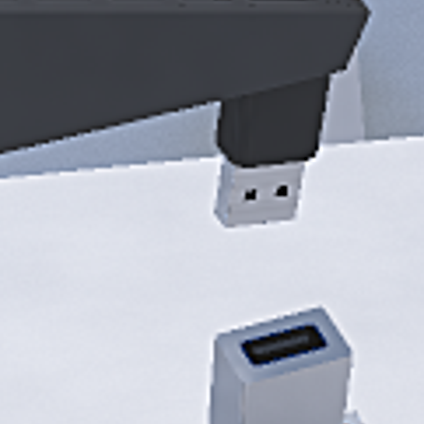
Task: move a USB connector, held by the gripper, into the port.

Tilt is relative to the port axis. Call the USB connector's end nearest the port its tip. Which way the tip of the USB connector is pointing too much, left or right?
It points too much to the left.

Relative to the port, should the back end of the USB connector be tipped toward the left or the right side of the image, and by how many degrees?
Toward the left side, 4 degrees

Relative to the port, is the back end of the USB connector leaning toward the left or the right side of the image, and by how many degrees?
Toward the right side, 4 degrees

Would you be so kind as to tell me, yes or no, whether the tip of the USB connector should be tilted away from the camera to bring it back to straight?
Yes

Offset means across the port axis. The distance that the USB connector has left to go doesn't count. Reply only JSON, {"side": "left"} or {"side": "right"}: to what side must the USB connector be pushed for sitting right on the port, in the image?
{"side": "right"}

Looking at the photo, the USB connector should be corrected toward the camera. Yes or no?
No

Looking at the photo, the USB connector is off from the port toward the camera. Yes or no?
Yes
